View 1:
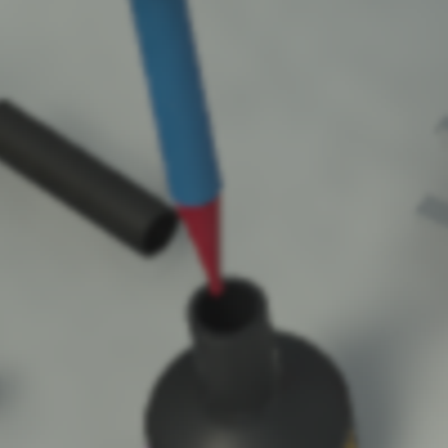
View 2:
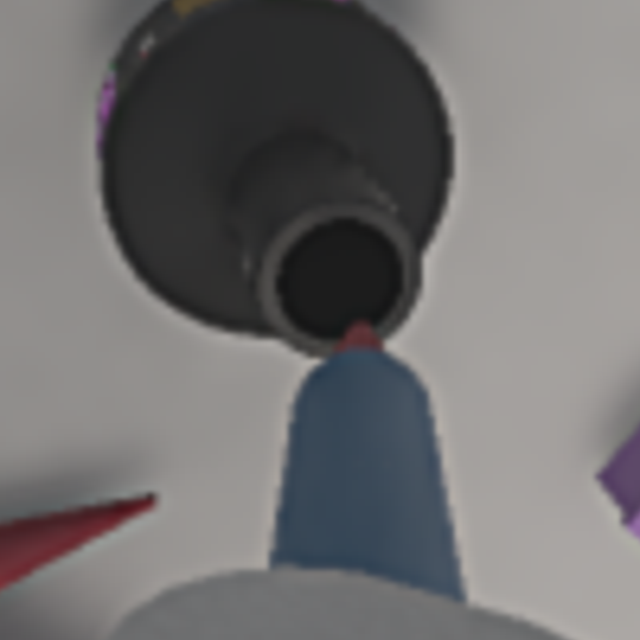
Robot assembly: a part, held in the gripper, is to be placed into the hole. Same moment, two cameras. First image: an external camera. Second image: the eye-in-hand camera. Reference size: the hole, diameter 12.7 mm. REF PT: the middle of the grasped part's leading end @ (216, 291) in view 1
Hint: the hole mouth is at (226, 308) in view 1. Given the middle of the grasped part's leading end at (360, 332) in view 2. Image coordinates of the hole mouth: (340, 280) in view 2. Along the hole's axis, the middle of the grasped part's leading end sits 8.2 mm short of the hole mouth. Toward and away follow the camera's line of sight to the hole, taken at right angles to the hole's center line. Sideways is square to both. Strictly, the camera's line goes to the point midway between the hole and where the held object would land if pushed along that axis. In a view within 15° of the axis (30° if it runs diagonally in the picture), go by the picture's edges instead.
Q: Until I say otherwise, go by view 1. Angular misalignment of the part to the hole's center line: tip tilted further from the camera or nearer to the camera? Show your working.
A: Tip at (216, 291)
50 mm back along its center line: (174, 82)
If it were straight, that would be at (183, 127)
The difference has a component of 51.8 px further from the camera
At about 4.07 px/mm, that's 51.8 / 4.07 = 12.7 mm
Its rear end leans asin(12.7 / 50) = 15° that way, so its tip points nearer to the camera
So: nearer
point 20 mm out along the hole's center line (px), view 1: (215, 247)
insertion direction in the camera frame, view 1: [0.01, 0.64, 0.76]
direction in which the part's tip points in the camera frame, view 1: [0.07, 0.81, 0.58]
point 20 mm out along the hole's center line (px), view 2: (386, 367)
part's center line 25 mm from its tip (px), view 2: (361, 418)
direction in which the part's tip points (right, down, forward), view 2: [-0.02, -0.01, 1.00]
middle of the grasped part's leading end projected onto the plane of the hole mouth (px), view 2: (343, 299)
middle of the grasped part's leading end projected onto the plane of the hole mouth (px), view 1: (221, 315)
